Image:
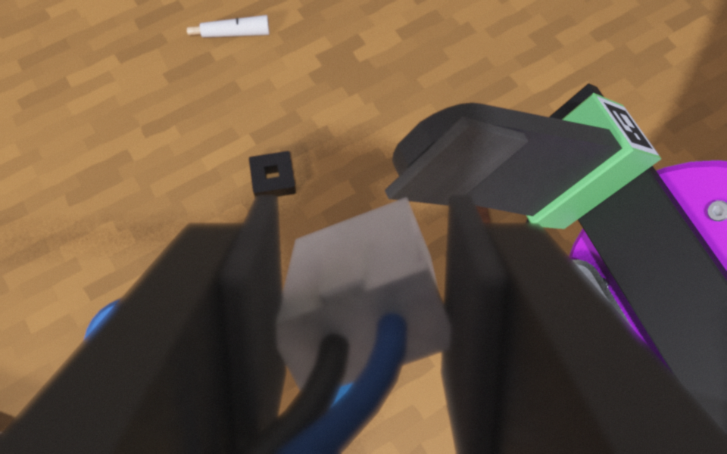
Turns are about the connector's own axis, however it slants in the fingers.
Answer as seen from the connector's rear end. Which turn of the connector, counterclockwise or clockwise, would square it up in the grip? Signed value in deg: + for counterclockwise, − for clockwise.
-22

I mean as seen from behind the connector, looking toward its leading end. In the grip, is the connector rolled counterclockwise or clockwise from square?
Counterclockwise

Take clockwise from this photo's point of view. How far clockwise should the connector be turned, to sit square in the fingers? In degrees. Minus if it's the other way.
+22
